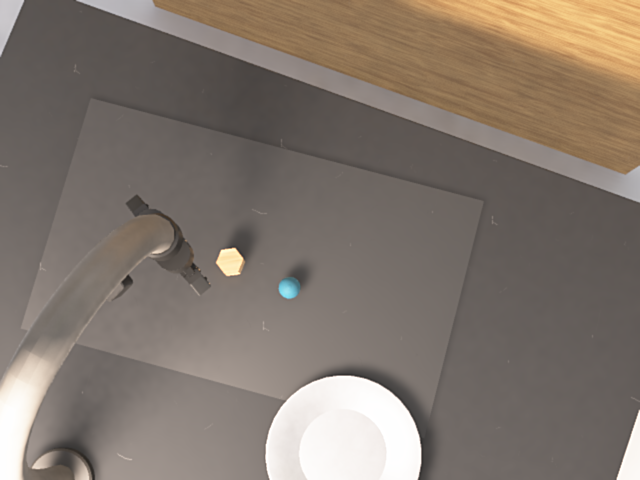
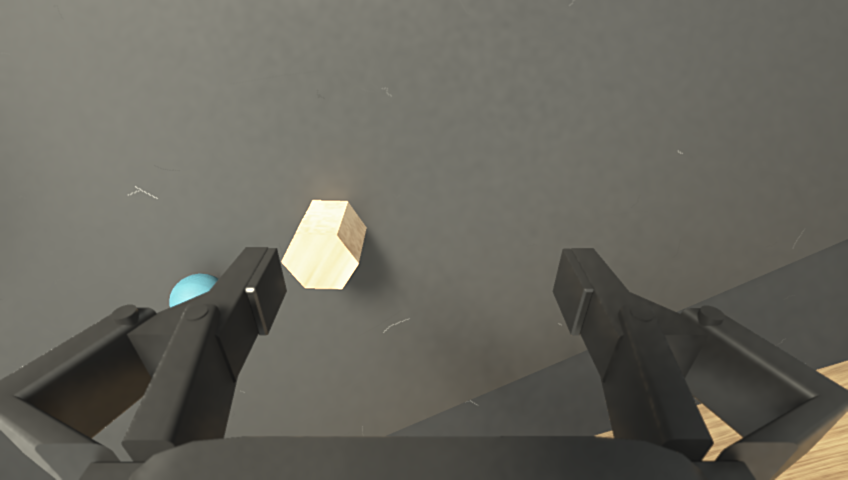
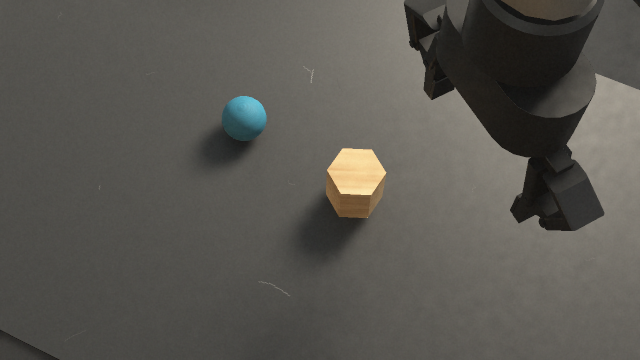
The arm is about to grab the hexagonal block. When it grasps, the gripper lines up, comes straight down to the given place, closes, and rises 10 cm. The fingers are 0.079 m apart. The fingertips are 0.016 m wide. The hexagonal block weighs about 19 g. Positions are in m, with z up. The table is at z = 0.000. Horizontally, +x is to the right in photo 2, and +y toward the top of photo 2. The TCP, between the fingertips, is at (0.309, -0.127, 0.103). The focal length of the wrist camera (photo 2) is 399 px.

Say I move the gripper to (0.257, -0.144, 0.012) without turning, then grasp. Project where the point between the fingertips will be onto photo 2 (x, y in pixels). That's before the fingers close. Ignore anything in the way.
(316, 186)

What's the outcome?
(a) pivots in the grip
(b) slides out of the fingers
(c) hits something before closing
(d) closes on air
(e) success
d

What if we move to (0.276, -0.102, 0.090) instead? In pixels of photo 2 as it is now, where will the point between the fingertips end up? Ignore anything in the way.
(302, 168)

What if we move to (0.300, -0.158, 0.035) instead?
(402, 234)
